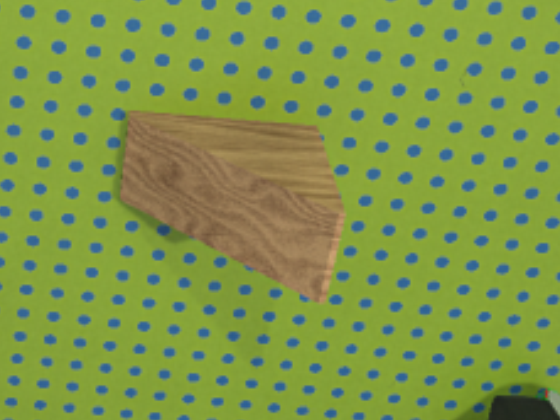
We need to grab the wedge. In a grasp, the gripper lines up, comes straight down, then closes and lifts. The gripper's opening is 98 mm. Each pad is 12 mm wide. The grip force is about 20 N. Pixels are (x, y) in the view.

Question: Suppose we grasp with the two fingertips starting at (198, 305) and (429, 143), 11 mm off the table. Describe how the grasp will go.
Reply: It slips out as the fingers close.
